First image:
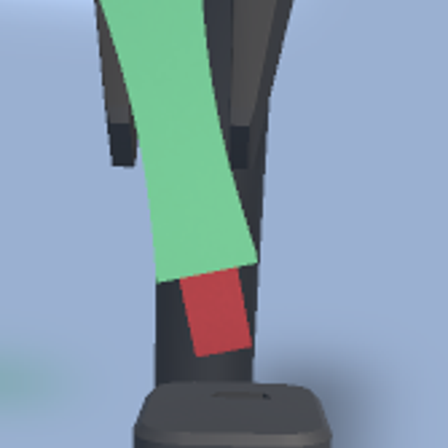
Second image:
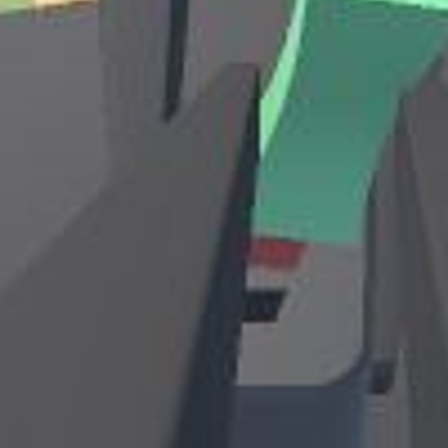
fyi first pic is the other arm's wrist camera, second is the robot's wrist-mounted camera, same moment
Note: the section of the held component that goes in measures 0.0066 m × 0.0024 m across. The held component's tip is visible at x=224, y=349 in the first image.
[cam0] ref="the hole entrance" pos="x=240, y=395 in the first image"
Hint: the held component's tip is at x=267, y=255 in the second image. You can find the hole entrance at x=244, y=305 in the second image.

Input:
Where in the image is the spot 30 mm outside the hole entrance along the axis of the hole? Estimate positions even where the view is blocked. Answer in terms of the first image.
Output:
x=247, y=127
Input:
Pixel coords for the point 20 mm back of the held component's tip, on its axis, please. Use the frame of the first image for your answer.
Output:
x=187, y=170
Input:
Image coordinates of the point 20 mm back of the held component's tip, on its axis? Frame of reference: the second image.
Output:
x=317, y=135
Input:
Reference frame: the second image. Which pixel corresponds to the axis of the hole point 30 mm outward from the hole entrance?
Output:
x=231, y=152
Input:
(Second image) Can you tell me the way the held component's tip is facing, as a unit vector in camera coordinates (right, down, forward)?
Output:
[-0.24, 0.58, 0.78]
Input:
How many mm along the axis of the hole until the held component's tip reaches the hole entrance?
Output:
5.9 mm
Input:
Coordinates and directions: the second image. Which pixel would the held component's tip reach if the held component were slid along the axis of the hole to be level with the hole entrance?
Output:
x=268, y=281
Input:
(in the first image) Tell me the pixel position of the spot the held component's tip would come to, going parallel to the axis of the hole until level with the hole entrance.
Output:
x=223, y=398
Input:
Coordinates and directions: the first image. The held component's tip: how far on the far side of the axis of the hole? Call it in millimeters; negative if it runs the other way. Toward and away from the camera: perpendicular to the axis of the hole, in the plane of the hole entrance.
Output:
-2.3
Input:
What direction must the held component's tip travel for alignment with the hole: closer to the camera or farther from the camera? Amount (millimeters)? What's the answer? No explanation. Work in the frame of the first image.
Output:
2.3 mm farther
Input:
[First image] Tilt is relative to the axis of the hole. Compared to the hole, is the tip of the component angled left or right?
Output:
Right.
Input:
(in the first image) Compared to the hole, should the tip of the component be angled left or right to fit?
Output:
Left.
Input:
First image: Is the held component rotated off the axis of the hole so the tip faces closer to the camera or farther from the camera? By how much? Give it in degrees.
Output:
5° farther
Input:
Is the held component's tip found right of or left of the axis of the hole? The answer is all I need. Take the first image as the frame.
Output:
left
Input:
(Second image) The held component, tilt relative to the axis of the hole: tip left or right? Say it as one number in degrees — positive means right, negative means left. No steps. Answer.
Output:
-13
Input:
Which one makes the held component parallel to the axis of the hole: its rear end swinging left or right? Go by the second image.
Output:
left
